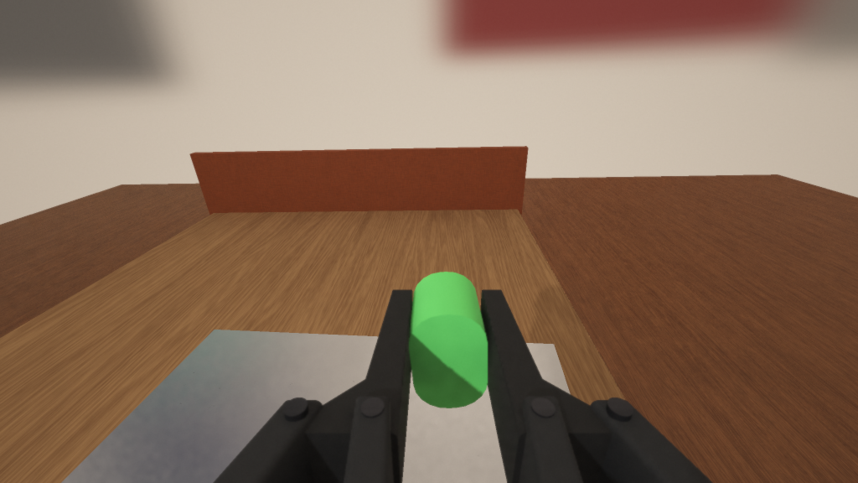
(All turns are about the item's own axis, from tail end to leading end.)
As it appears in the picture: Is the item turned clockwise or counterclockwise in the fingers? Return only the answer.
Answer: counterclockwise
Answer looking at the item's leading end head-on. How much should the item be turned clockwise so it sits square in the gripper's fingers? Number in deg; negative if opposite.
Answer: -4
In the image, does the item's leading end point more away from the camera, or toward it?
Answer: away
